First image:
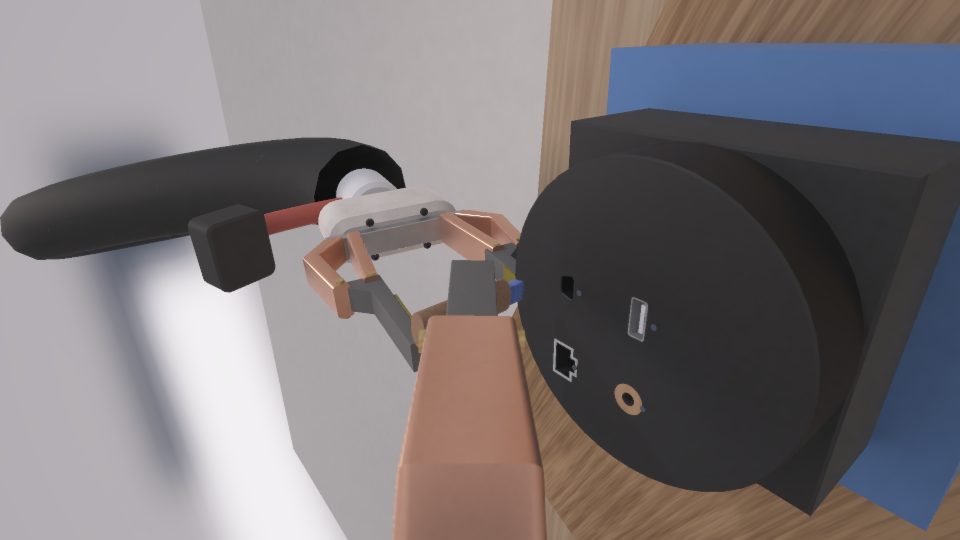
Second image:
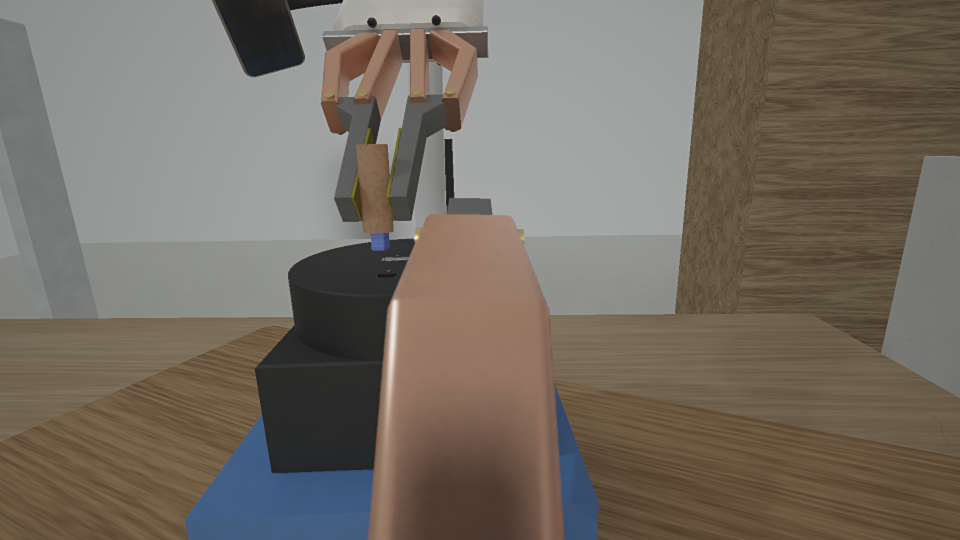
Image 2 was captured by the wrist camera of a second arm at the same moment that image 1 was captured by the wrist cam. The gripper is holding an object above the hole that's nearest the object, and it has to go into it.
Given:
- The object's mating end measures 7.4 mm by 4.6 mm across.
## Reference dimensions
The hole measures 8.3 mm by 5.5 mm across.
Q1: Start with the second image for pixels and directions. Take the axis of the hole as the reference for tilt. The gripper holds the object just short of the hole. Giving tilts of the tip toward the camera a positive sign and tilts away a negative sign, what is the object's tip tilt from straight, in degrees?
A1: +2°
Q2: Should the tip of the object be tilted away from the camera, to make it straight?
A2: Yes
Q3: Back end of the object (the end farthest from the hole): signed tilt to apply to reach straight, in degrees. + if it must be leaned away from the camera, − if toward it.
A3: -2°
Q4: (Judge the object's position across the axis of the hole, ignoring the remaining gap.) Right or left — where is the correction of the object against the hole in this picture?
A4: Right
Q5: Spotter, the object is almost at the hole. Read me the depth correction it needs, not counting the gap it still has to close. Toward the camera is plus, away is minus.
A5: -9 mm
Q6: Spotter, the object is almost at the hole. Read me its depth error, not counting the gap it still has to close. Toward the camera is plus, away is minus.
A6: +9 mm
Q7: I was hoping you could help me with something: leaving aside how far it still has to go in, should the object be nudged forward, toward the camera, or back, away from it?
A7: back
